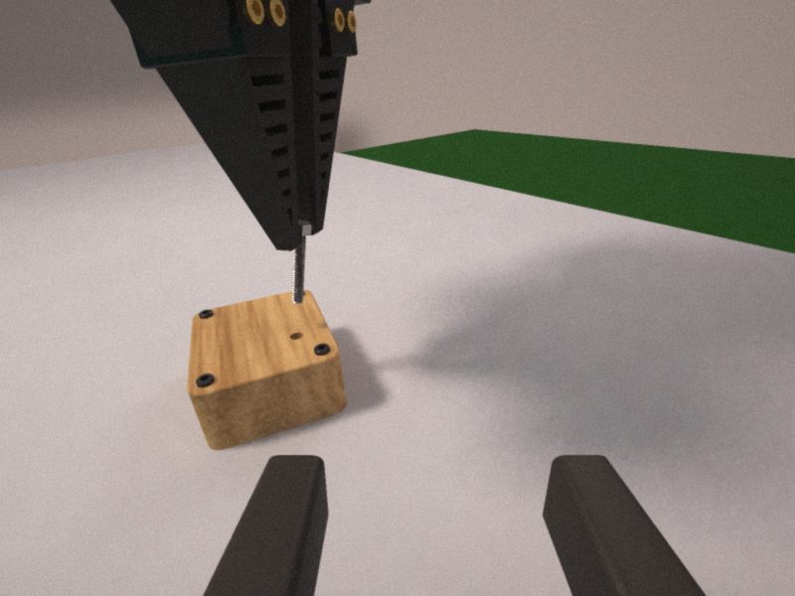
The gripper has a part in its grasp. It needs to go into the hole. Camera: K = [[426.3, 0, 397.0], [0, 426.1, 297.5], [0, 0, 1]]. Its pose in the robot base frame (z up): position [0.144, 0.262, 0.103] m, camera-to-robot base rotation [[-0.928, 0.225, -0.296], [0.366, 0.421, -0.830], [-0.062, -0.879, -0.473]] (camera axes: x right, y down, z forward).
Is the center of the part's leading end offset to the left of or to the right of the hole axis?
Right
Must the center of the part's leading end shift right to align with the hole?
No
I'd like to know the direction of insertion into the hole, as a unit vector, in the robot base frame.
[0.00, 0.00, -1.00]
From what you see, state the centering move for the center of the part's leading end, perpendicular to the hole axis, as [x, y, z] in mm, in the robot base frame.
[3.0, 3.7, 0.0]
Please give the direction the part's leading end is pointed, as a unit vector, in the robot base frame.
[0.20, -0.03, -0.98]
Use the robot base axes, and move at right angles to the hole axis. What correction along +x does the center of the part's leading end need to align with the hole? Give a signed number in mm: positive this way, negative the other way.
3.0
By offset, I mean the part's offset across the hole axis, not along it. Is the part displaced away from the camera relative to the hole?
Yes
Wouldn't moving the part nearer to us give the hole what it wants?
Yes
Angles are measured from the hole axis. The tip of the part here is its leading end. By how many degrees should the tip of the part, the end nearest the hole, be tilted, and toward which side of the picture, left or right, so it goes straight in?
12° to the right
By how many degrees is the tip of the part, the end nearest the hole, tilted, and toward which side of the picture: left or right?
12° to the left
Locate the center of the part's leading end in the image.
(297,301)
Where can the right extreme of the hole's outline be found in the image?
(303,334)
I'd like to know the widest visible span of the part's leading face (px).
11
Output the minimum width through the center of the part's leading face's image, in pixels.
5
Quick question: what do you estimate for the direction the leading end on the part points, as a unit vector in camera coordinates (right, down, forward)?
[-0.14, 0.89, 0.43]
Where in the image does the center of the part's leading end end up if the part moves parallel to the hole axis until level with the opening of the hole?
(303,328)
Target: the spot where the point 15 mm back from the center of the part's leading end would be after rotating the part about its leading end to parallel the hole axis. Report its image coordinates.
(289,261)
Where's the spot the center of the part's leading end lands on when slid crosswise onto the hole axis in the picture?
(290,308)
